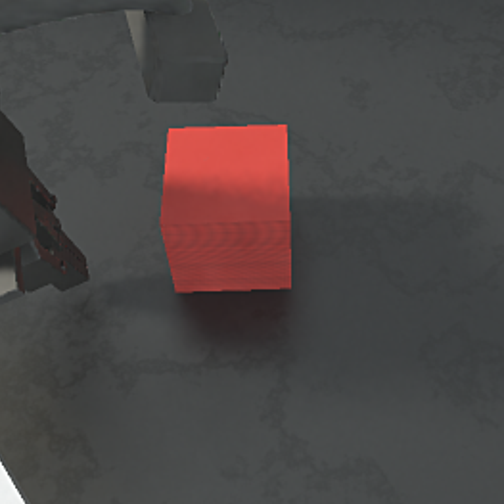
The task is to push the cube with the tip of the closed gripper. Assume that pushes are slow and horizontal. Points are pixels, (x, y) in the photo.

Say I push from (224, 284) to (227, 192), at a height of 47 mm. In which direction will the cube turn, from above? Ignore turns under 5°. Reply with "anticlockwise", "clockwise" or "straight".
straight
